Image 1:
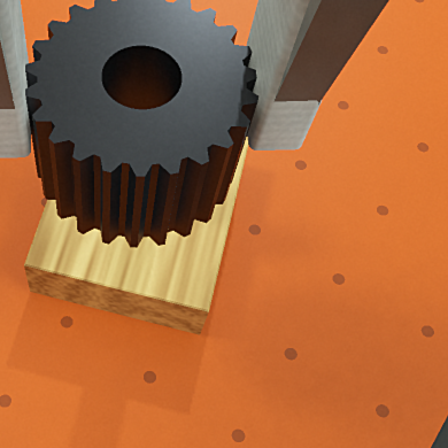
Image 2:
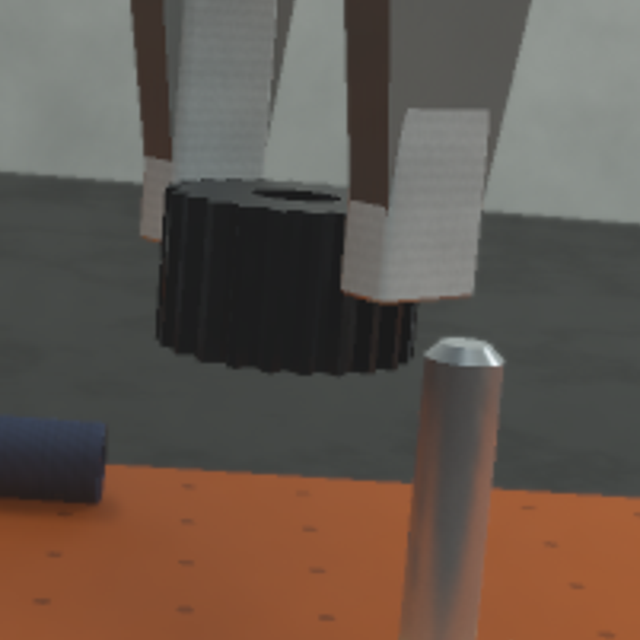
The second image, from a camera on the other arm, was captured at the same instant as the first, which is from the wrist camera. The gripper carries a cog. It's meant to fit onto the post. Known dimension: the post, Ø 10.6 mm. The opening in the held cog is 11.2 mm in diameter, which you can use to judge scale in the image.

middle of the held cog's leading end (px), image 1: (135, 160)
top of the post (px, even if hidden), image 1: (163, 37)
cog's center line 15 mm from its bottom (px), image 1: (140, 97)
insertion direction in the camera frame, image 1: [-0.01, 0.36, 0.93]
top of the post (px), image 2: (465, 343)
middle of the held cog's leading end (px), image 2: (284, 346)
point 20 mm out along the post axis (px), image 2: (480, 194)
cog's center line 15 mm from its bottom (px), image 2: (293, 229)
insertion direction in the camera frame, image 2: [-0.08, 0.98, 0.16]
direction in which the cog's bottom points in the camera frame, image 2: [-0.08, 0.98, 0.16]
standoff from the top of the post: 0 mm
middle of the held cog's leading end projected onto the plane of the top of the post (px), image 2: (283, 347)
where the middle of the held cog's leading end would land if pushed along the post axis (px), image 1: (134, 161)

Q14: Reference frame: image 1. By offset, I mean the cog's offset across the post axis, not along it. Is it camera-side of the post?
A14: Yes.

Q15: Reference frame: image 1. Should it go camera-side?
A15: No.

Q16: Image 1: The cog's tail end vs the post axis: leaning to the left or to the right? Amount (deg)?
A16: 0 degrees

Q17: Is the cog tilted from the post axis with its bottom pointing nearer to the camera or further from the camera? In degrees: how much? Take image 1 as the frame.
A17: 0 degrees
